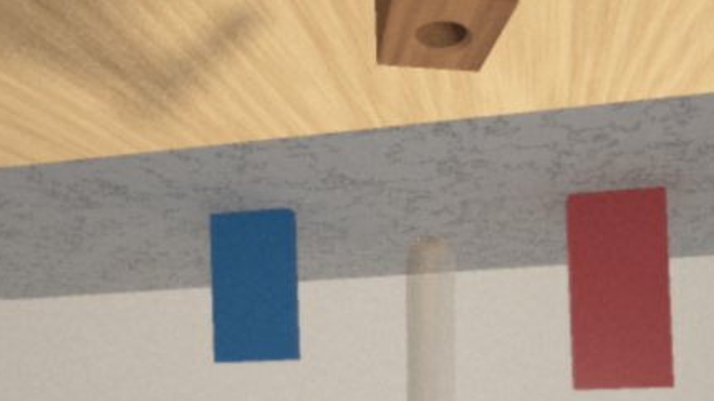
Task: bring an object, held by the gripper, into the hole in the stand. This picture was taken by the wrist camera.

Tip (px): [430, 236]
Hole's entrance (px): [441, 38]
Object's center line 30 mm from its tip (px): [430, 366]
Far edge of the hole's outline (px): [441, 52]
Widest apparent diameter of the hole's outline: 52 px
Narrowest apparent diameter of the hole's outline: 28 px
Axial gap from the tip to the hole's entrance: 44.1 mm
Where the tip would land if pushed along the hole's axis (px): [424, 47]
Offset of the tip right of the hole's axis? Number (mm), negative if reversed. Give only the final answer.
-4.0
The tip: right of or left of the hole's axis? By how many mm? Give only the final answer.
Left, 4.0 mm
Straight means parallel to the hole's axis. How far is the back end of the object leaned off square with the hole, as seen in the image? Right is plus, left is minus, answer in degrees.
-2°
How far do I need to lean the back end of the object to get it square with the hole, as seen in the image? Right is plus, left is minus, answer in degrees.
2°
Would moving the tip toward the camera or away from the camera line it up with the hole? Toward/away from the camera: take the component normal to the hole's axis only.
Toward
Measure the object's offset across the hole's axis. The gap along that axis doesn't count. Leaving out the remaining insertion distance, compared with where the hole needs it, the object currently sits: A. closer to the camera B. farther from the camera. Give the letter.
B
